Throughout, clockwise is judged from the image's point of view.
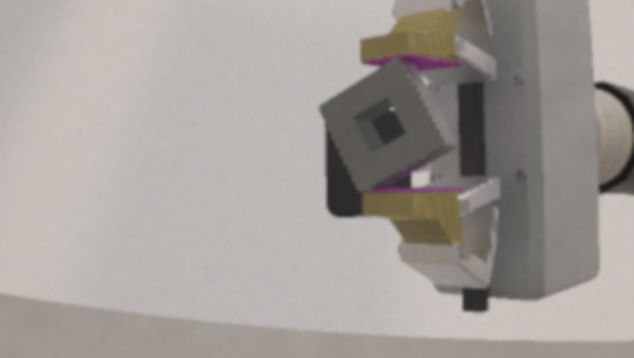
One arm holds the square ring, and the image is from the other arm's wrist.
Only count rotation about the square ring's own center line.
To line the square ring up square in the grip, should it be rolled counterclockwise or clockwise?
clockwise
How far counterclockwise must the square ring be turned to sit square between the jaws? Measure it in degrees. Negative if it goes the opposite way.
-27
